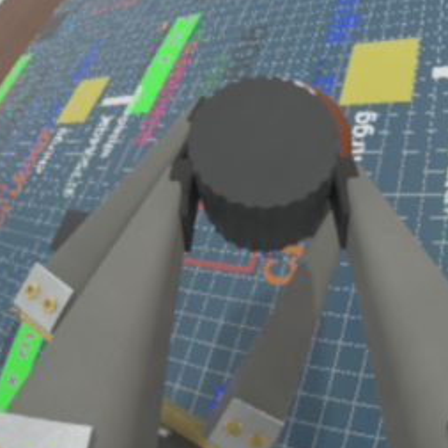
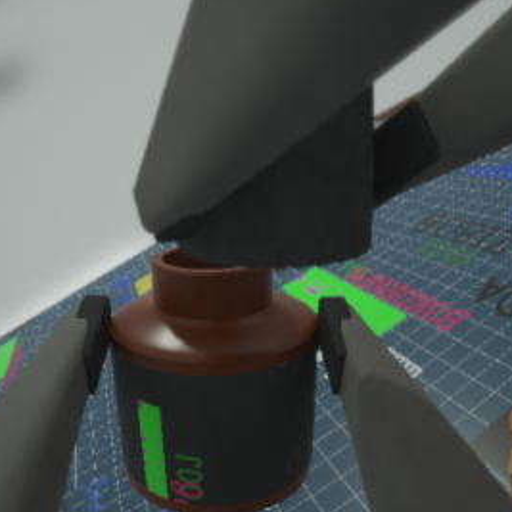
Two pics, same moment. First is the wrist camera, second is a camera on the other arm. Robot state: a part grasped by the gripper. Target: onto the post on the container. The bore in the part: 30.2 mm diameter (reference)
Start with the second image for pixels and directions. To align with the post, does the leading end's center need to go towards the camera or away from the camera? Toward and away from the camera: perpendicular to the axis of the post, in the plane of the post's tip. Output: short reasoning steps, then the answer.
The second image: leading end at (274, 243), post at (211, 256)
The first image: leading end at (264, 193), post at (282, 113)
Let g be the gap along the axis, d the offset away from the second image's camera, and s the offset to the right in the second image
s ≈ 12.8 mm
In the second image it looks 1.9 mm out along the axis: 0.97 g + 0.24 d - 0.01 s = 1.9
In the first image it looks -22.3 mm out along the axis: 0.55 g + 0.73 d - 0.4 s = -22.3
Solving: g = 9.7 mm, d = -30.9 mm
=> away

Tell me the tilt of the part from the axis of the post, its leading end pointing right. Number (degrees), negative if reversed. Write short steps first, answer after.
Leading end at (274, 243)
10 mm back along its center line: (274, 187)
If it were straight, that would be at (274, 187)
The difference has a component of 0.1 px left
At about 5.75 px/mm, that's 0.1 / 5.75 = 0.0 mm
Its tail end leans asin(0.0 / 10) = 0° that way
=> 0
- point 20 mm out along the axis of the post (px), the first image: (284, 75)
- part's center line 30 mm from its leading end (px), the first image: (263, 137)
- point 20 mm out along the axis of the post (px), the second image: (209, 172)
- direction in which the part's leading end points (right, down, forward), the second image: [0.02, 0.98, 0.22]
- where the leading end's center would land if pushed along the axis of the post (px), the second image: (274, 297)
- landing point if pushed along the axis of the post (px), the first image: (264, 207)

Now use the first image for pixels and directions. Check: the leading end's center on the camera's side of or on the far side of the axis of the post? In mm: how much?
camera's side, 33.3 mm
